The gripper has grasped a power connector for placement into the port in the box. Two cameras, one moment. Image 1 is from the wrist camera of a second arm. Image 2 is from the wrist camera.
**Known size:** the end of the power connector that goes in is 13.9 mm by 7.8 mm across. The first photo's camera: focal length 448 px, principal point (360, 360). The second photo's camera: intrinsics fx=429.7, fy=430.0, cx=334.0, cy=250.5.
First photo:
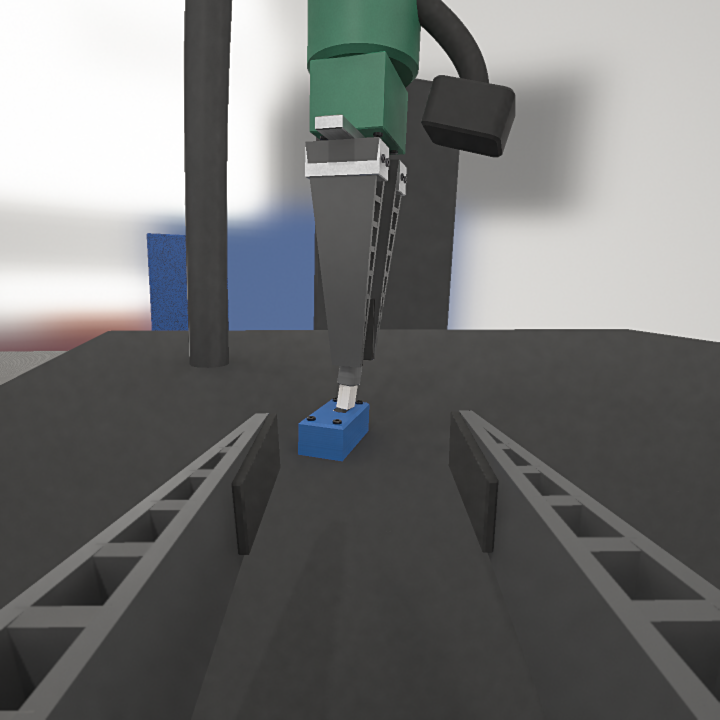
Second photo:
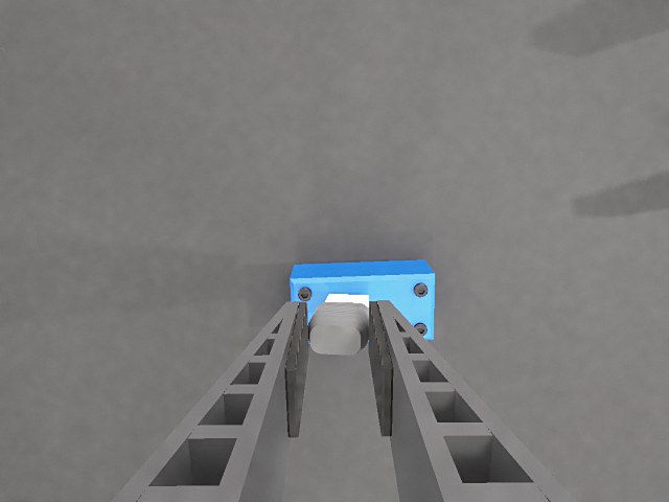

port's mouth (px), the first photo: (342, 408)
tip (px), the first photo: (344, 407)
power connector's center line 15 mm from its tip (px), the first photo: (348, 383)
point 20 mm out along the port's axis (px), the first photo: (343, 377)
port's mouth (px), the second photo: (348, 307)
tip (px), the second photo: (348, 304)
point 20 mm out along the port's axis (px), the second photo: (349, 330)
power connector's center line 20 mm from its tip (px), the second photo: (341, 322)
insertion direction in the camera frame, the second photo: [0.00, -0.25, 0.97]
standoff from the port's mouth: 1.4 mm
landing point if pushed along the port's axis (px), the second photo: (348, 303)
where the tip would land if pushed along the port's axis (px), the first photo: (344, 409)
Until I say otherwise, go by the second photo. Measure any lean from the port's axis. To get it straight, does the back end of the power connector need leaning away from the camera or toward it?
Away from the camera
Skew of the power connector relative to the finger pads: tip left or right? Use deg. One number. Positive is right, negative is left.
8
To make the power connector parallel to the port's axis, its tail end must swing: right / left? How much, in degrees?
8° right
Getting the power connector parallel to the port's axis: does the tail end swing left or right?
right
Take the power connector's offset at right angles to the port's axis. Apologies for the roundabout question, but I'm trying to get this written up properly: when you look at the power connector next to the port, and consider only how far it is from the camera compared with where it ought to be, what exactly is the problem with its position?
It's too close to the camera
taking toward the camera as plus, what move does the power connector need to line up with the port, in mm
-1.6 mm
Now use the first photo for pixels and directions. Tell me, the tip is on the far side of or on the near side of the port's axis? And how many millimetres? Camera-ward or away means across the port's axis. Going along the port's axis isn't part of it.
0.5 mm to the near side
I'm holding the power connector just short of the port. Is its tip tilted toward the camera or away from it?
Toward the camera.
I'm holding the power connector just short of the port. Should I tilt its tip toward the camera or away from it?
Away from the camera.
